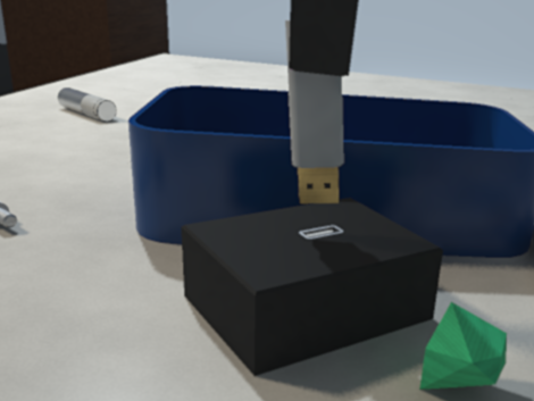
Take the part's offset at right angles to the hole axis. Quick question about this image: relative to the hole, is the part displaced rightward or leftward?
It's displaced leftward.

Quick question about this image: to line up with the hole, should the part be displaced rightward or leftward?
It should be displaced rightward.

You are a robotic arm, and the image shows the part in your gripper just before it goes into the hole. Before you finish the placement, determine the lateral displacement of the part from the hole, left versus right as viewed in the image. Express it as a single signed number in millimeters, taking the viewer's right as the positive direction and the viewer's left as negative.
-1 mm

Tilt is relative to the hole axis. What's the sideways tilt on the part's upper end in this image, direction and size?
Left, 5°
